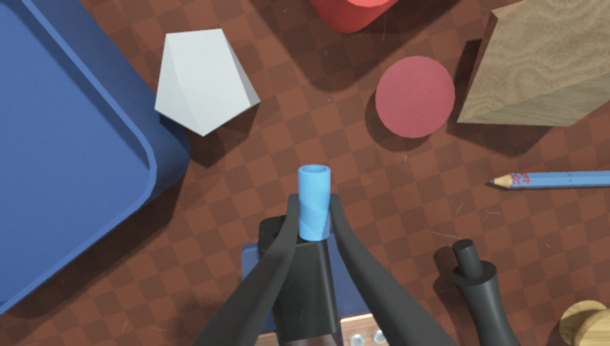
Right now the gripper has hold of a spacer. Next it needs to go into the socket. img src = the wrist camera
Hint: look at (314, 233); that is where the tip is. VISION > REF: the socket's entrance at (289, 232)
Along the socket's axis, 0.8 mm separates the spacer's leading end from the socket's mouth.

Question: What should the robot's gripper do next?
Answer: Swing the spacer's back end 8° left, pivoting on its tip. Move the spacer 7.4 mm left and 5.6 mm away from the camera. Then slide it straight in.
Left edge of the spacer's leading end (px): (299, 234)
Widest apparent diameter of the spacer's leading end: 30 px
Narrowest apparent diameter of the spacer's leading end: 14 px
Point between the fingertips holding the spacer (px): (313, 198)
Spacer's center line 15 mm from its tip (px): (314, 185)
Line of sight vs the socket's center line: 63°
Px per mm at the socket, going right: 3.2
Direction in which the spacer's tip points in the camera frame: [0.01, 0.95, 0.31]
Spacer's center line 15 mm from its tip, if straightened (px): (306, 186)
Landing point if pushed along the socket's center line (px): (314, 236)
